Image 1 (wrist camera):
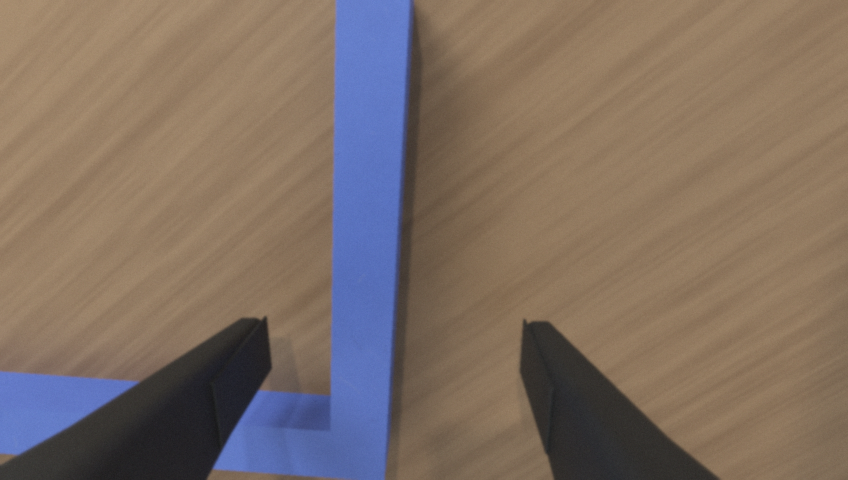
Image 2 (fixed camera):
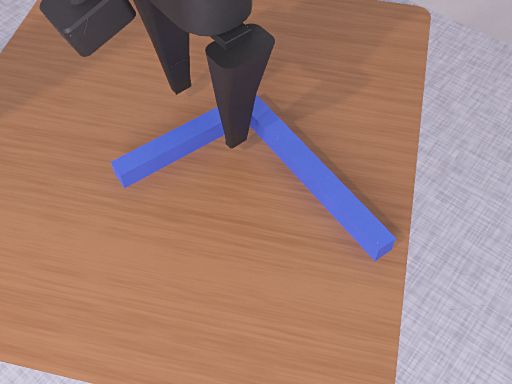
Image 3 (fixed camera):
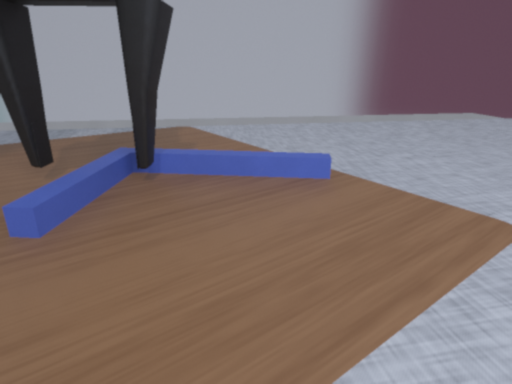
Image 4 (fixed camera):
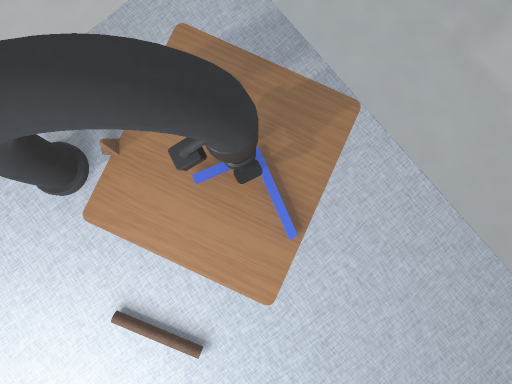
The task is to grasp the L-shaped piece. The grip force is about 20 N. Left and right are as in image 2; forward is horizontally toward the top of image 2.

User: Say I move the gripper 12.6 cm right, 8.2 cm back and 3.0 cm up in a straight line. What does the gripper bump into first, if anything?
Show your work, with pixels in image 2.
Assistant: Path of the gripper's tip: (208, 114) to (397, 178)
Height above the table: 1.2 cm to 4.1 cm
Nothing is in the way.
Answer: Nothing
